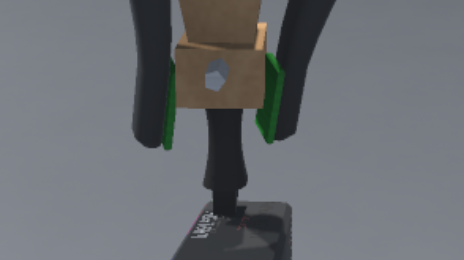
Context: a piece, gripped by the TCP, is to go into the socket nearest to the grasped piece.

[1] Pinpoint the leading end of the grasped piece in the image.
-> (225, 205)
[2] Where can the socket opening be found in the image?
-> (232, 211)
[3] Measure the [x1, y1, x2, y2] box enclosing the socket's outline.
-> [216, 205, 247, 218]
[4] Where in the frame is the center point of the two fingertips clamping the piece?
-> (214, 136)
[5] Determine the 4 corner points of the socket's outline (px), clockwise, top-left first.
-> (223, 205), (247, 205), (241, 218), (216, 217)
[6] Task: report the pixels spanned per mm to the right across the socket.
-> 4.4
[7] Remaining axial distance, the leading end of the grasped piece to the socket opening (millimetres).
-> 2 mm
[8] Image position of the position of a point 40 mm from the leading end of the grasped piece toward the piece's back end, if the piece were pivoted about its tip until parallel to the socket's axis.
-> (226, 24)
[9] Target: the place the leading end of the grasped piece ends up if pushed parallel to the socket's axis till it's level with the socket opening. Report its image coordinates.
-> (225, 217)
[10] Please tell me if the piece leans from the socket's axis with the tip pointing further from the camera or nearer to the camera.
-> Further
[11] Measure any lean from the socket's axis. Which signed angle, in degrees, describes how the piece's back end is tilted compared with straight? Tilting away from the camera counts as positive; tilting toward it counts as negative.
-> -10°
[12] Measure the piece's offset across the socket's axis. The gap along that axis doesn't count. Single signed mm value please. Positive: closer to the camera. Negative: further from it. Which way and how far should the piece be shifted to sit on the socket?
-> -5
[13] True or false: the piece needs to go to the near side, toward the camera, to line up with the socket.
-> False
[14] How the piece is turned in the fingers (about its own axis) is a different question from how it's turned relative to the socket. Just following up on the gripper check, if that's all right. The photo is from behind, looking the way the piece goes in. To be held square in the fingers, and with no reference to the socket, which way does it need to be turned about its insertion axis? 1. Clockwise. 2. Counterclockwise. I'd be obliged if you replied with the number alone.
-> 2
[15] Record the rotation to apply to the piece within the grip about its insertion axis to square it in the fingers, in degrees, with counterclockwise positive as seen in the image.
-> +21°
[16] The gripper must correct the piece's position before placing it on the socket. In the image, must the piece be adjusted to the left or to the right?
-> To the right
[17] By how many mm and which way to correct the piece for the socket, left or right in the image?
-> 1 mm right
